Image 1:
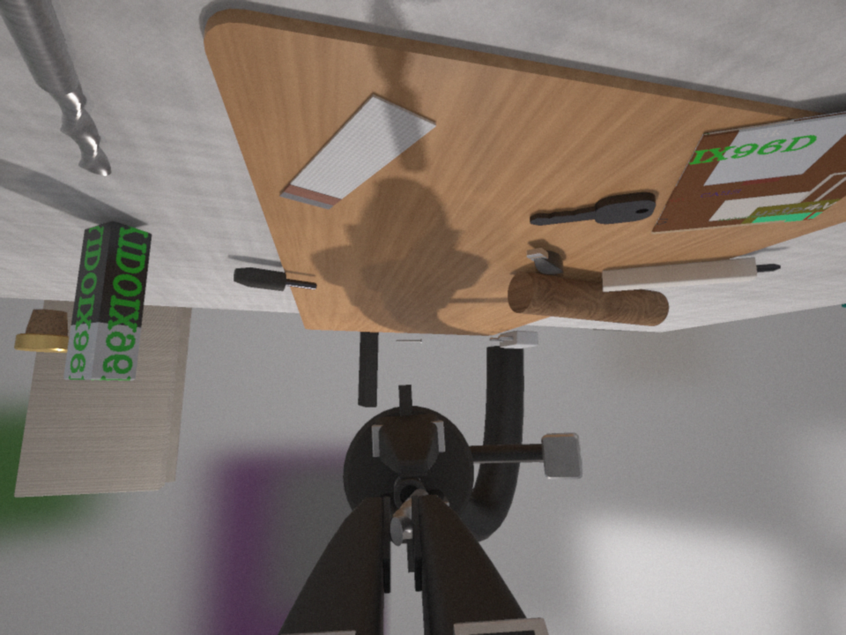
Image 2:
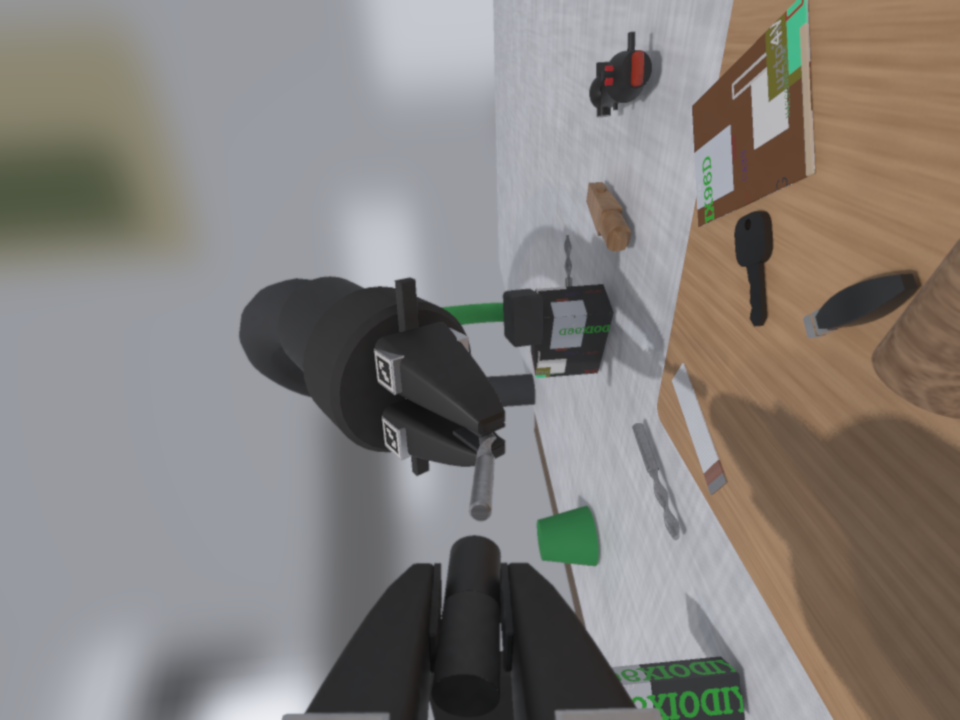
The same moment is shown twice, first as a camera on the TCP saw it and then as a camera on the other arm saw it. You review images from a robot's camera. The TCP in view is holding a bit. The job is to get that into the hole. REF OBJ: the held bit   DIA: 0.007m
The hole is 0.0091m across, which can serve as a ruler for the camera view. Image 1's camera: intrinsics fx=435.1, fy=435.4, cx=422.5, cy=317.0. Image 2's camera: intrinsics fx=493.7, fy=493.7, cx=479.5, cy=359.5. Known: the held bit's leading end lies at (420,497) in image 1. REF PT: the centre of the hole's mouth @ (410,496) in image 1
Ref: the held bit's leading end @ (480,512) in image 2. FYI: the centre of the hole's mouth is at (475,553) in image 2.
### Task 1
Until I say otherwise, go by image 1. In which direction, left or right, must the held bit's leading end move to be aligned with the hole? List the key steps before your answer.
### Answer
Leading end at (420,497), hole at (410,496)
Gap along the axis ≈ 12.3 mm
Pushed straight in, it lands at (419,494)
Its miss has a component of 8.6 px right
Scale that way ≈ 2.29 px/mm
Offset = 8.6 / 2.29 = 3.8 mm
=> Left

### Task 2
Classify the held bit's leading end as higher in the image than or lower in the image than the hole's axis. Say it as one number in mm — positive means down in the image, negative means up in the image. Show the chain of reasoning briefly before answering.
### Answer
Leading end at (420,497), hole at (410,496)
Gap along the axis ≈ 12.3 mm
Pushed straight in, it lands at (419,494)
Its miss has a component of 2.2 px up in the image
Scale that way ≈ 2.46 px/mm
Offset = 2.2 / 2.46 = 0.9 mm
=> -0.9

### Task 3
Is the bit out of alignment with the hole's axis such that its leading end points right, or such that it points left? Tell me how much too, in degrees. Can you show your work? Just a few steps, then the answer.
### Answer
Leading end at (420,497)
50 mm back along its center line: (406,518)
If it were straight, that would be at (429,519)
The difference has a component of 23.3 px left
At about 3.33 px/mm, that's 23.3 / 3.33 = 7.0 mm
Its tail end leans asin(7.0 / 50) = 8° that way, so its leading end points right
=> 8° right

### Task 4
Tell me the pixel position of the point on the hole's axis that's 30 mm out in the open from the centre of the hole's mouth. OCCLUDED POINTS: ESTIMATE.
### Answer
(412,506)

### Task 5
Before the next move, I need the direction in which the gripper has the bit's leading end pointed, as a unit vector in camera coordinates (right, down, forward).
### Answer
[0.08, 0.27, 0.96]

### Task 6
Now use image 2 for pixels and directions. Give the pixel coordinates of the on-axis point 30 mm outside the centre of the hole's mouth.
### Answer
(480,485)

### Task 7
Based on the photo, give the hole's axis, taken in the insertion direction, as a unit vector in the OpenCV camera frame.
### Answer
[-0.05, 0.41, -0.91]

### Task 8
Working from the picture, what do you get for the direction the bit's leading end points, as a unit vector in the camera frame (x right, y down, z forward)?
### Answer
[-0.06, 0.28, -0.96]

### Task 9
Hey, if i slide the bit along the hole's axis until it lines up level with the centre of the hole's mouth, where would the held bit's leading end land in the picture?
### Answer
(477,543)

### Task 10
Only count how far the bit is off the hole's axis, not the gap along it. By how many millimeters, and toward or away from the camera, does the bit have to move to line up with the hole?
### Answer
3.8 mm away from the camera.

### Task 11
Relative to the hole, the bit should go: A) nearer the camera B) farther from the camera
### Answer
B

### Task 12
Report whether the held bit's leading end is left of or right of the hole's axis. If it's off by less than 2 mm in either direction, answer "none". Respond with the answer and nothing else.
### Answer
none

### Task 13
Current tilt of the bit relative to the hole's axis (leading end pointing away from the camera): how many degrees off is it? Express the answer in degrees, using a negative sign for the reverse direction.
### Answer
-8

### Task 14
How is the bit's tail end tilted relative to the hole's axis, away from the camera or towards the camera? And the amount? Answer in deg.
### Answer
8° away
